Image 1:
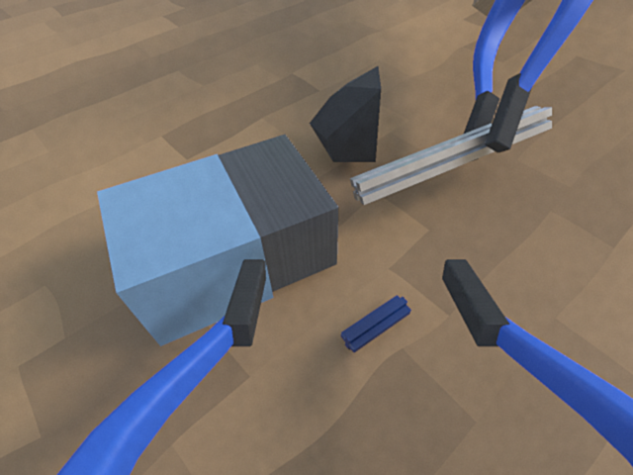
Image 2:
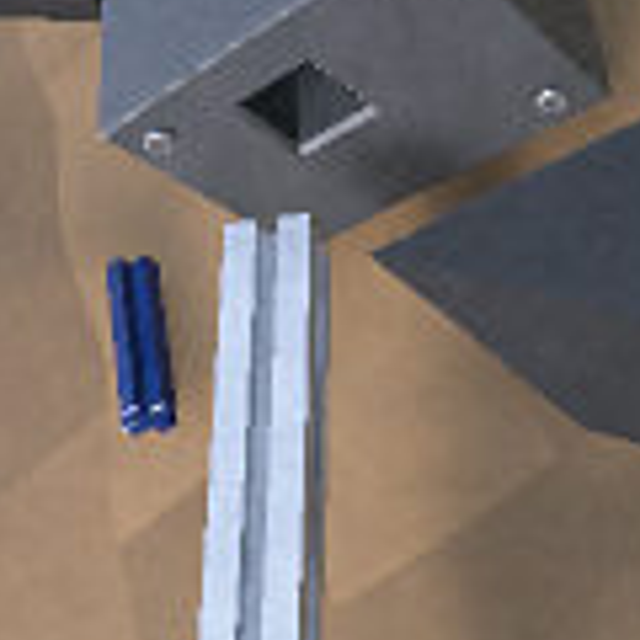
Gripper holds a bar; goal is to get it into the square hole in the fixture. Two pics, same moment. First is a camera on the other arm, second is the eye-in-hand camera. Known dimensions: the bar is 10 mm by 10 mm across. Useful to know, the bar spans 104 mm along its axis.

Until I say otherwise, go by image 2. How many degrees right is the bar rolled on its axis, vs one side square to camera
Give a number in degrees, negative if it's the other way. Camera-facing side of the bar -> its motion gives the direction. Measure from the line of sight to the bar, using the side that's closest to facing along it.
-16
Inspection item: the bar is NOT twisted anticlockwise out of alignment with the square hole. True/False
True
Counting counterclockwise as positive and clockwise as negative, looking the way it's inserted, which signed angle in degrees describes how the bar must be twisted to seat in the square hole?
27°
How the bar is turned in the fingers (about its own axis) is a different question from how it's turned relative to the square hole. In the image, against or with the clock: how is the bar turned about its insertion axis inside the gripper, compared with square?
against the clock
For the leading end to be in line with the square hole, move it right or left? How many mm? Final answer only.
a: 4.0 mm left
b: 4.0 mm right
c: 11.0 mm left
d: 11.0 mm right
b
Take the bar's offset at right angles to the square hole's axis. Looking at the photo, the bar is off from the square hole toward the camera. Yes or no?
No
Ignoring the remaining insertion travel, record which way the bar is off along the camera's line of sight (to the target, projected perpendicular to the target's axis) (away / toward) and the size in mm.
Away, 3.3 mm
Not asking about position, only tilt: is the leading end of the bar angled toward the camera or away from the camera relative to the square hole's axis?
Away
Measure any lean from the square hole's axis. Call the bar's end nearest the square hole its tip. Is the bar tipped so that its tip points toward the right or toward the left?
Its tip points toward the right.
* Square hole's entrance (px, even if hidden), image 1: (315, 197)
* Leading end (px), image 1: (356, 191)
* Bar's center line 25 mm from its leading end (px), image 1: (405, 172)
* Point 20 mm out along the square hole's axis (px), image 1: (355, 182)
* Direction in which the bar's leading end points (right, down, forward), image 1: [-0.91, 0.38, -0.19]
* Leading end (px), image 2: (278, 244)
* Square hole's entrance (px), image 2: (304, 110)
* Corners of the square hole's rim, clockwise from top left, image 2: (237, 109), (307, 66), (370, 111), (300, 151)
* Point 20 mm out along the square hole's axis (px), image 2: (313, 242)
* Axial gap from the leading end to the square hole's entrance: 17.8 mm
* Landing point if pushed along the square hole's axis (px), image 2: (272, 128)
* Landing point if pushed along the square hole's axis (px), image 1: (320, 205)
